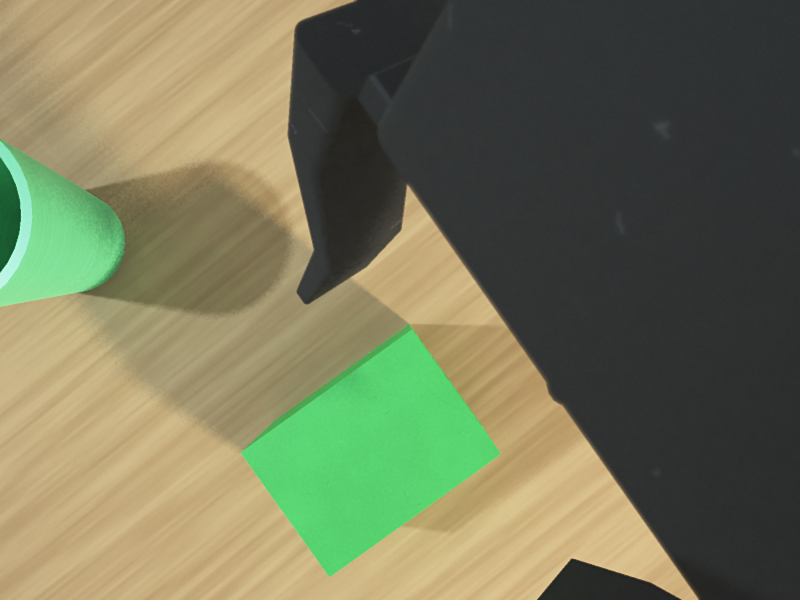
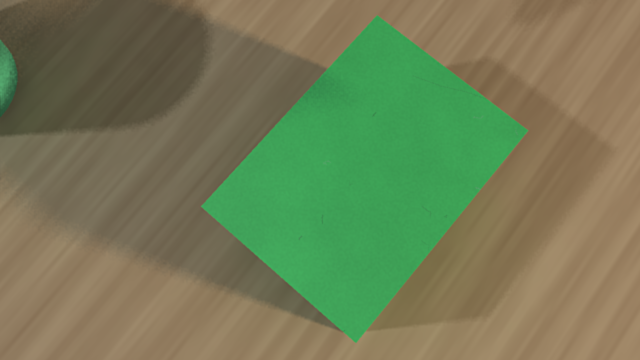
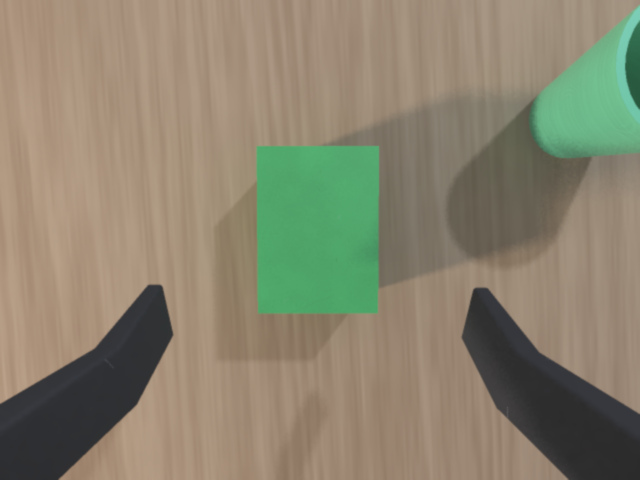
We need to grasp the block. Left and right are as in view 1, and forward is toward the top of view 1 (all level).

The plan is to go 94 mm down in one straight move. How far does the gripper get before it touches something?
About 87 mm
